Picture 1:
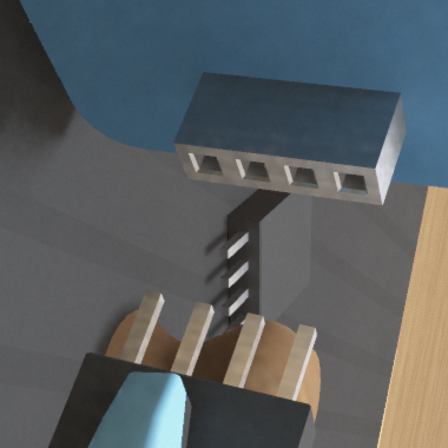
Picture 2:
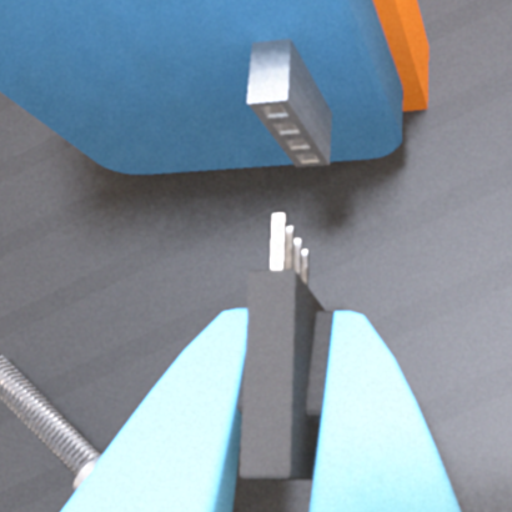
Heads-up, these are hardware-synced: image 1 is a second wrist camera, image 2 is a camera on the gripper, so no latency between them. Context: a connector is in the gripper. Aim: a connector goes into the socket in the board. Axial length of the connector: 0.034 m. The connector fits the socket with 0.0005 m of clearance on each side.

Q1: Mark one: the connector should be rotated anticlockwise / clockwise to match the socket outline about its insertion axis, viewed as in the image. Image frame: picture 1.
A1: anticlockwise
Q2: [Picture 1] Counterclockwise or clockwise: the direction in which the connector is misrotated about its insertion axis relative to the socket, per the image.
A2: clockwise
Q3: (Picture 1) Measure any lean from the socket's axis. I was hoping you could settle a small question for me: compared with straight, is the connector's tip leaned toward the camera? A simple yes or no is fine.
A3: Yes
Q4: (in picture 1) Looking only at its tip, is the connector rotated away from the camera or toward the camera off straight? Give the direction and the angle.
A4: Toward the camera, 2°
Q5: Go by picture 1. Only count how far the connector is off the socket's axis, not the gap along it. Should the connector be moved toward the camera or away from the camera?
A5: toward the camera
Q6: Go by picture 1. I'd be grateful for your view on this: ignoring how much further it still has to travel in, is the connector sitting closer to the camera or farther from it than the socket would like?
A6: farther
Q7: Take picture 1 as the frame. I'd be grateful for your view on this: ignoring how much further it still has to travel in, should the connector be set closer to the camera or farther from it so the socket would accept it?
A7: closer
